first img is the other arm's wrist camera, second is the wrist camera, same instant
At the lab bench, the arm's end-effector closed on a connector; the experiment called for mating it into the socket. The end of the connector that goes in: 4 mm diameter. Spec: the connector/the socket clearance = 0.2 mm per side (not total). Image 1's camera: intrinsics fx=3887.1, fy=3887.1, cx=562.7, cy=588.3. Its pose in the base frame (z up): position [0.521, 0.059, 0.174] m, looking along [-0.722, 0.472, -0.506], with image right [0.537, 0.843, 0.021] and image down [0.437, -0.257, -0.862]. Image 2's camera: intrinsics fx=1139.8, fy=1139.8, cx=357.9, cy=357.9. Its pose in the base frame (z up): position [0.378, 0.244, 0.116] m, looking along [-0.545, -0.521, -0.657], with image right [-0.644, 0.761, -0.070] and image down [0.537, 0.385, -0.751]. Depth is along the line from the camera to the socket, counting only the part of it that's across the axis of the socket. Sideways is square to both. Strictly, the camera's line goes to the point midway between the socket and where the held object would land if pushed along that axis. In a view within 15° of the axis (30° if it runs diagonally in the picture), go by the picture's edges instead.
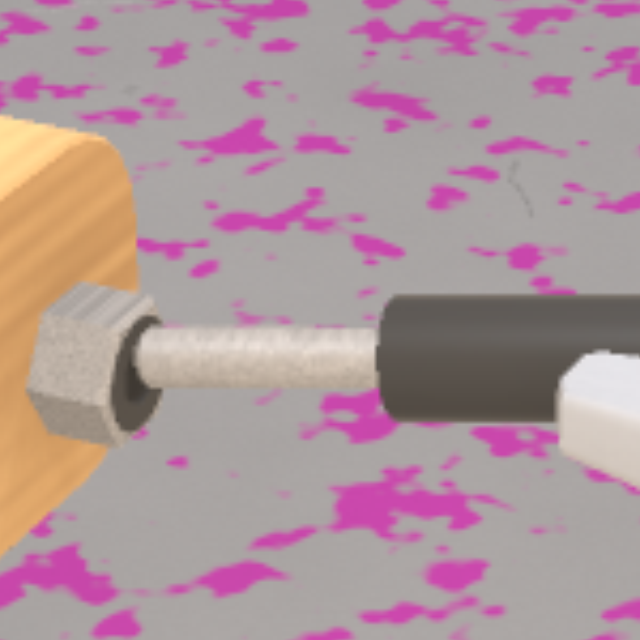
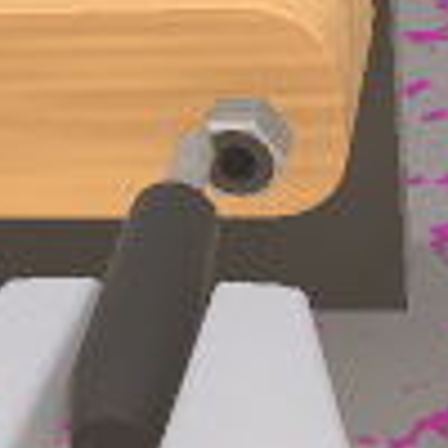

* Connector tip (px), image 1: (142, 357)
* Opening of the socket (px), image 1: (139, 373)
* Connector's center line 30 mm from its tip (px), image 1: (574, 359)
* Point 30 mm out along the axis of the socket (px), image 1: (547, 463)
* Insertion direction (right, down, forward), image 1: [-0.92, -0.21, 0.32]
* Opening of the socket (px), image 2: (236, 163)
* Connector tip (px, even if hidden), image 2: (195, 147)
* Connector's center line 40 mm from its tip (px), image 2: (138, 352)
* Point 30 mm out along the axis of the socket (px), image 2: (176, 348)
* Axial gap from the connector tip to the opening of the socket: 2.2 mm
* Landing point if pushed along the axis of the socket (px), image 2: (199, 136)
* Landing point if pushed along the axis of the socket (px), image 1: (113, 350)

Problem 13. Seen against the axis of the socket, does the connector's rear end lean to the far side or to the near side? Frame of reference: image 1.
Far side

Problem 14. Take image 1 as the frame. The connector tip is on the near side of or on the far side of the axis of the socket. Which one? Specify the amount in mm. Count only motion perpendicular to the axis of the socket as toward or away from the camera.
Near side, 4.7 mm

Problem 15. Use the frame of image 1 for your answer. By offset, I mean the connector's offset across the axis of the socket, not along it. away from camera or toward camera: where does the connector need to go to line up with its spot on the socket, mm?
away from camera, 4.7 mm

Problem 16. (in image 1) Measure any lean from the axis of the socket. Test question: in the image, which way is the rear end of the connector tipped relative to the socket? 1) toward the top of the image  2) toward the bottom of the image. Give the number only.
1
